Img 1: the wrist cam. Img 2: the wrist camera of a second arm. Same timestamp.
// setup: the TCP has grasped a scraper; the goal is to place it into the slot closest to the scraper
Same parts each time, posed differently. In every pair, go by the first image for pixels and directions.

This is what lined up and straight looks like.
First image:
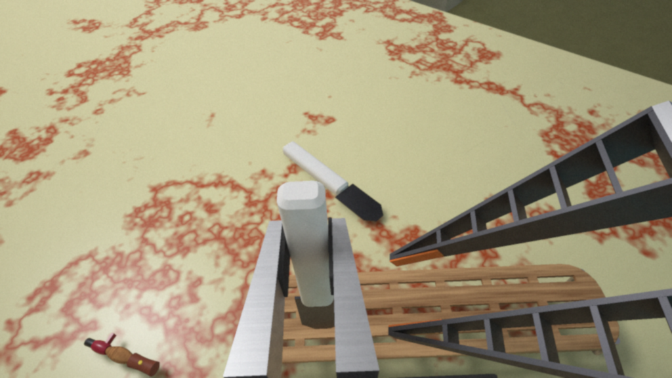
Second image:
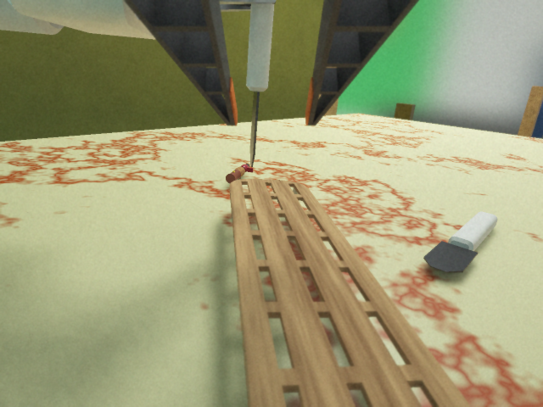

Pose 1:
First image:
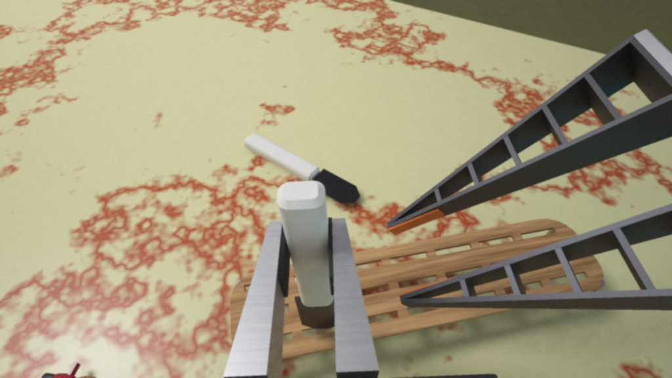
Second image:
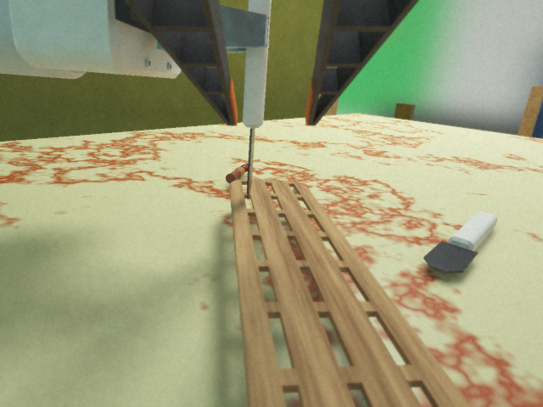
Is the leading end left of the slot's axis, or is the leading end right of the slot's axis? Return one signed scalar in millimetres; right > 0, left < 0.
-1.0
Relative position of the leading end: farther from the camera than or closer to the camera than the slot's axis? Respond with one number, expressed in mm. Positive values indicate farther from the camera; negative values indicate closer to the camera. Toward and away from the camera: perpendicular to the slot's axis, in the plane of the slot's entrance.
-0.3
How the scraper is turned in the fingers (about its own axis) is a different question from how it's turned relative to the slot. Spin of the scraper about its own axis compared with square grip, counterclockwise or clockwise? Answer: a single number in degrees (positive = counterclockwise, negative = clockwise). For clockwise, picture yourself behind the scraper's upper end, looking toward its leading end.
0
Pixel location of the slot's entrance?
[324, 329]
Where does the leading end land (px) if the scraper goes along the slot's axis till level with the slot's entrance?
[323, 329]
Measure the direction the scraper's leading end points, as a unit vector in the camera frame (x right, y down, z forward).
[0.03, 0.64, 0.77]

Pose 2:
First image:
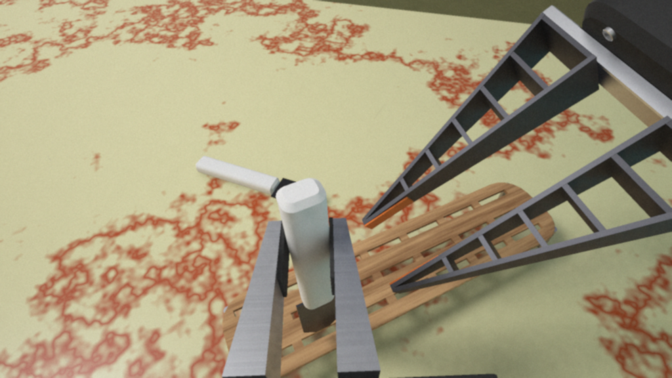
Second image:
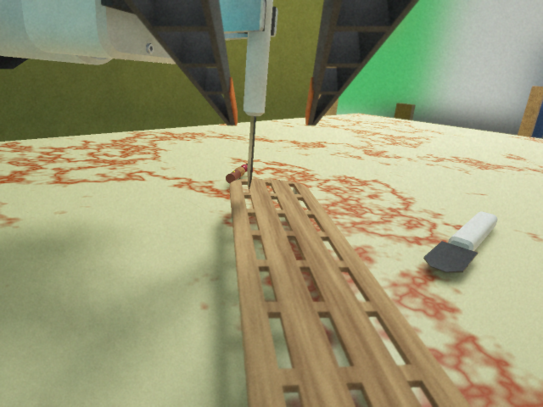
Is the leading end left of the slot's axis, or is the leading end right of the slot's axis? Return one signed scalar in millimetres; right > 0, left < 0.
0.6
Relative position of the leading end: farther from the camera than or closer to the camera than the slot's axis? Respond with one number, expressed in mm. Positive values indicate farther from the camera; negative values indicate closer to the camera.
-0.6
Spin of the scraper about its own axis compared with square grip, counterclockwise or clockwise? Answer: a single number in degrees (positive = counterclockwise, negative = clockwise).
24
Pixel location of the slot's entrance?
[322, 333]
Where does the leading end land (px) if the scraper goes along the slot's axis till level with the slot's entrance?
[323, 333]
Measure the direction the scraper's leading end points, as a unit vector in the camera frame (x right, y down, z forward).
[0.03, 0.64, 0.77]
